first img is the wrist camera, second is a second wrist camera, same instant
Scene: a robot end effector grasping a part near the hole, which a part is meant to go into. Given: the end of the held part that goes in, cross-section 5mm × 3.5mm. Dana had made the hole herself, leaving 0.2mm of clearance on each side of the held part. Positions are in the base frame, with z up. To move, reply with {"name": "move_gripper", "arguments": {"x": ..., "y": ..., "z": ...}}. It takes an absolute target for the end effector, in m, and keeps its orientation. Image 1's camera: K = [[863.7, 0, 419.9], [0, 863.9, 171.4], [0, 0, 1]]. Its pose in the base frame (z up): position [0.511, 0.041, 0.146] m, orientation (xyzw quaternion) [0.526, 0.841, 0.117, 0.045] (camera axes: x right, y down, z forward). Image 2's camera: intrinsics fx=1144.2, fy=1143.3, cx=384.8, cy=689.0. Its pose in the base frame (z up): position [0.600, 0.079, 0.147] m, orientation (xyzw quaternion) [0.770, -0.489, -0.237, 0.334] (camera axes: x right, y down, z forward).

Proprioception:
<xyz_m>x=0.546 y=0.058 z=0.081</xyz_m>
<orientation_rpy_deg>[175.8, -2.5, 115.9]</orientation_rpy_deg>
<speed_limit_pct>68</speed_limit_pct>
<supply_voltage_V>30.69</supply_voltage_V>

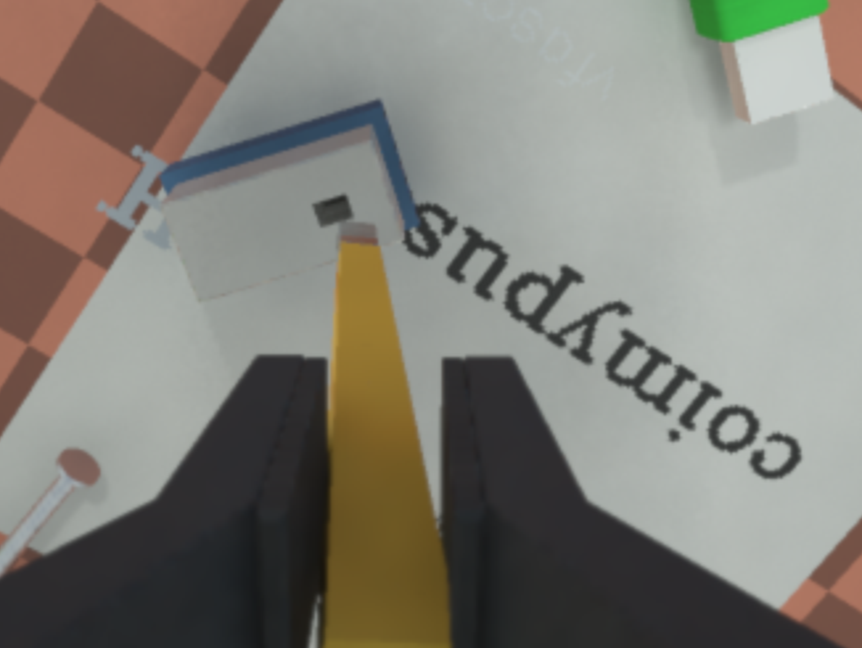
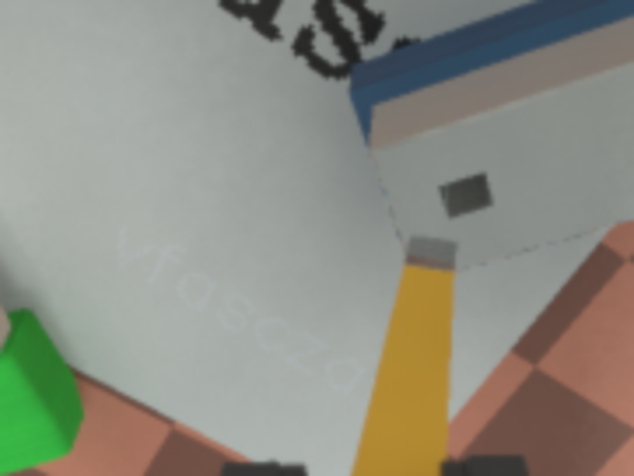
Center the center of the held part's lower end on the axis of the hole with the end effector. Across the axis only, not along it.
{"name": "move_gripper", "arguments": {"x": 0.548, "y": 0.055, "z": 0.081}}
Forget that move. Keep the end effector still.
{"name": "move_gripper", "arguments": {"x": 0.546, "y": 0.058, "z": 0.081}}
